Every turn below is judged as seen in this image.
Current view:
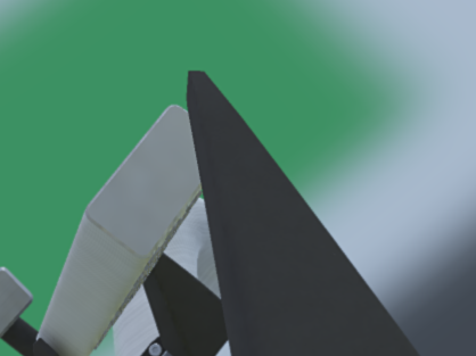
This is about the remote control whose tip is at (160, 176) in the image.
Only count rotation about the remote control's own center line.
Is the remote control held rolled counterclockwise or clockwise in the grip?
counterclockwise
